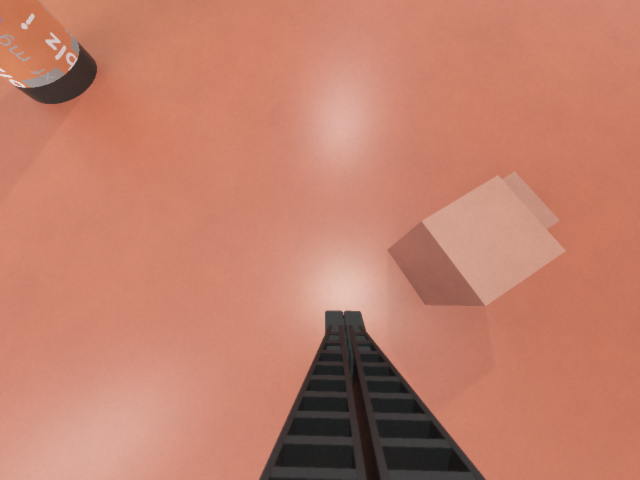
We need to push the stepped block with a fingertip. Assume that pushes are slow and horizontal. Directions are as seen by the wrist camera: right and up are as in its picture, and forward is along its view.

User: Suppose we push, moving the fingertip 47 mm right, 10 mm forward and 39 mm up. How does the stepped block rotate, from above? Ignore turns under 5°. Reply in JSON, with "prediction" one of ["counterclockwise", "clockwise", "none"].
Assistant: {"prediction": "clockwise"}

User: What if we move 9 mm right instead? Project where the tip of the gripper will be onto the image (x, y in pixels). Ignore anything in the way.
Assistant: (359, 321)

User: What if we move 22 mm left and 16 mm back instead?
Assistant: (298, 333)

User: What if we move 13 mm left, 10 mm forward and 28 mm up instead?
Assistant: (317, 267)

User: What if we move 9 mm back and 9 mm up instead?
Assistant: (344, 310)
